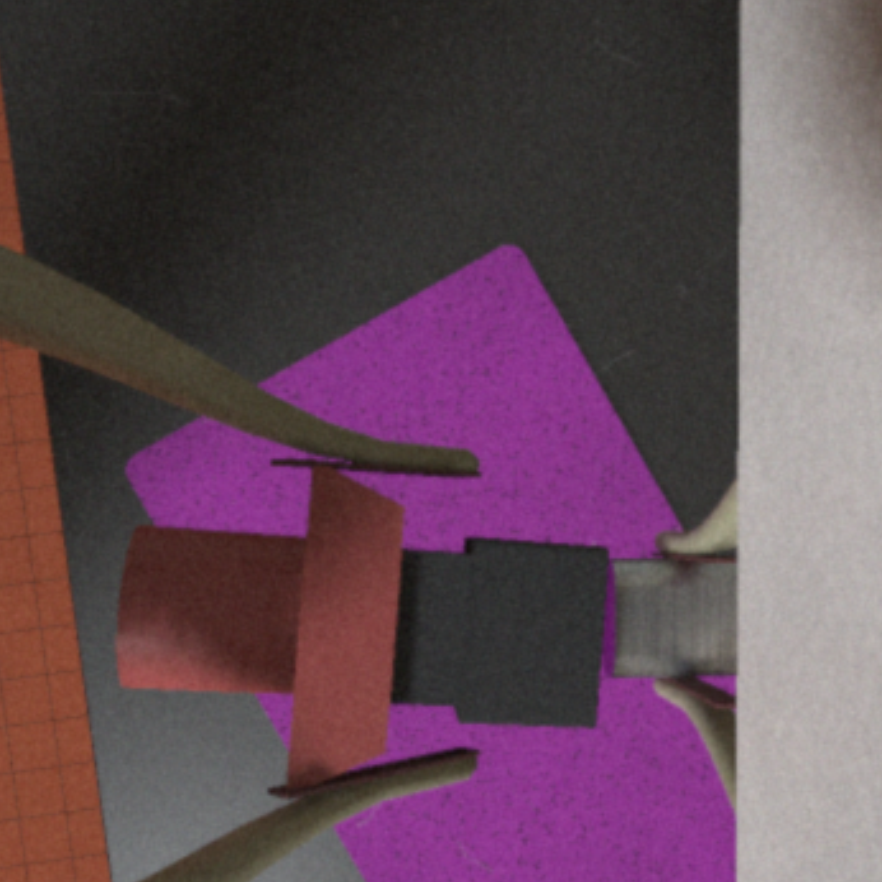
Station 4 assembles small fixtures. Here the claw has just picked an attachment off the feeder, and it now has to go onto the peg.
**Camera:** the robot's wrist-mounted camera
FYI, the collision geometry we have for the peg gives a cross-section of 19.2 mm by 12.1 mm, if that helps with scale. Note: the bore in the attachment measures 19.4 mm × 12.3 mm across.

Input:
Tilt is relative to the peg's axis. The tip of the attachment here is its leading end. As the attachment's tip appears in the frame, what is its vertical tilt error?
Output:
Tip tilted down
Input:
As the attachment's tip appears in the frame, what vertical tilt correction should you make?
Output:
Tip tilted up
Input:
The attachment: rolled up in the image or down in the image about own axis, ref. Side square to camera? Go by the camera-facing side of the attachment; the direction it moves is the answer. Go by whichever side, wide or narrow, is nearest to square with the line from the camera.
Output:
down
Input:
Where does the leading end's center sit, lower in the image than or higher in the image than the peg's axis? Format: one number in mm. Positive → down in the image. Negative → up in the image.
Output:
+2.2
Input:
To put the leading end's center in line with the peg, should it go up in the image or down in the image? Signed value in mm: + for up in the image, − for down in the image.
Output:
+2.2
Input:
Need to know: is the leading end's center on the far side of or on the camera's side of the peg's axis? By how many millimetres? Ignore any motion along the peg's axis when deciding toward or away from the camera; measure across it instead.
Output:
Hard to tell from this view: probably between 7.0 mm to the camera's side and 3.0 mm to the far side. I'd look again from closer, or from another side.
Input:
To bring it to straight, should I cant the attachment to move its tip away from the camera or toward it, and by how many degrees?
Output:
Tip toward the camera, 2°
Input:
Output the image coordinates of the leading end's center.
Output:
(590,631)
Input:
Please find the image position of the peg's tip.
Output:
(608,617)
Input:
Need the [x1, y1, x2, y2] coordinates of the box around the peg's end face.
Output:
[601, 558, 615, 678]
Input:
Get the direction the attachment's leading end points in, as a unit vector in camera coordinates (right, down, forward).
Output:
[0.98, 0.08, 0.19]
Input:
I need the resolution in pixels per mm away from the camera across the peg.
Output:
1.1
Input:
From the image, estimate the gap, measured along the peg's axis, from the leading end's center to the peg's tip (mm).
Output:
3.3 mm
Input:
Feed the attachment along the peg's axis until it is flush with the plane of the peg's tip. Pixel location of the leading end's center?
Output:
(611,631)
